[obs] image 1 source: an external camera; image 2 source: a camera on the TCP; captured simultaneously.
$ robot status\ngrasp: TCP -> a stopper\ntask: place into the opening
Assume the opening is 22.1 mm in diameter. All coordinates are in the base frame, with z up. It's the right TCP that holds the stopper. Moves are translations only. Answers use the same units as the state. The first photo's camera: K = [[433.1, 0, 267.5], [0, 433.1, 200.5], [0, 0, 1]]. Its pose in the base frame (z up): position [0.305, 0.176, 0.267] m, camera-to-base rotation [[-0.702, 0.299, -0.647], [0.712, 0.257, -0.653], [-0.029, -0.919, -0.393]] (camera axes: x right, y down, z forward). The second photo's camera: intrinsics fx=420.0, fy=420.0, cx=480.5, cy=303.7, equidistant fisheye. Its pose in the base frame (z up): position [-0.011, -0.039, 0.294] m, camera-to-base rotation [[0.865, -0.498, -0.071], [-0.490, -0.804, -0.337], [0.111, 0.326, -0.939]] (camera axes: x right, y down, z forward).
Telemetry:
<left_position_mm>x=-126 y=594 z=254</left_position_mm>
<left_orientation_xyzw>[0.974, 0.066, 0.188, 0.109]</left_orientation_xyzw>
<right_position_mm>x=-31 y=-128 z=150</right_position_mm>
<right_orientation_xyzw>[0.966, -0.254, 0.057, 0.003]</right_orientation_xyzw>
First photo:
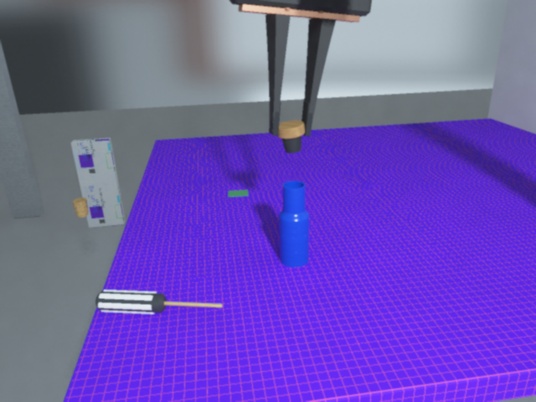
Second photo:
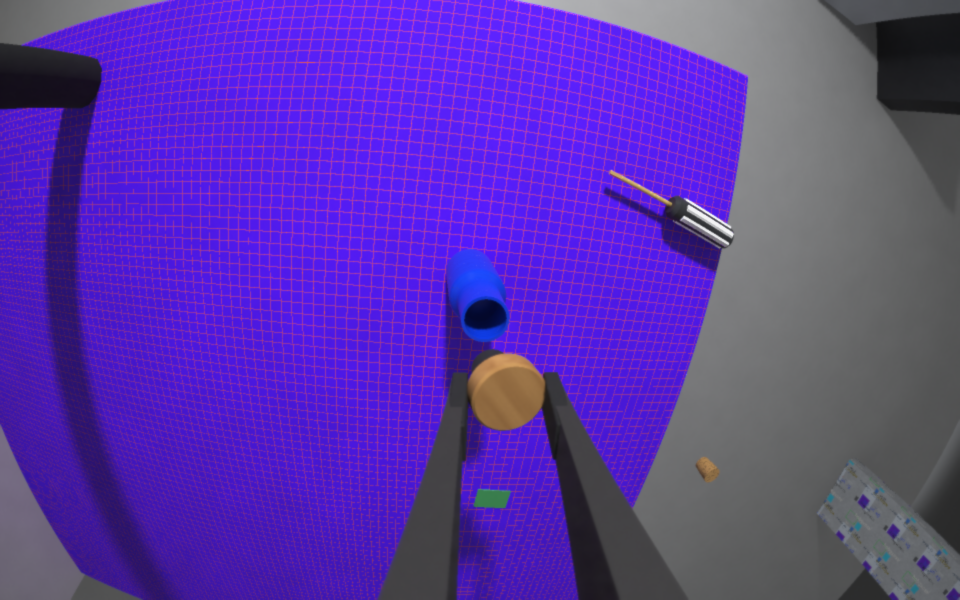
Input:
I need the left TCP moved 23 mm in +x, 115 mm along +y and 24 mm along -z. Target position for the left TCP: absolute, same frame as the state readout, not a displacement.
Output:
x=-103 y=709 z=230
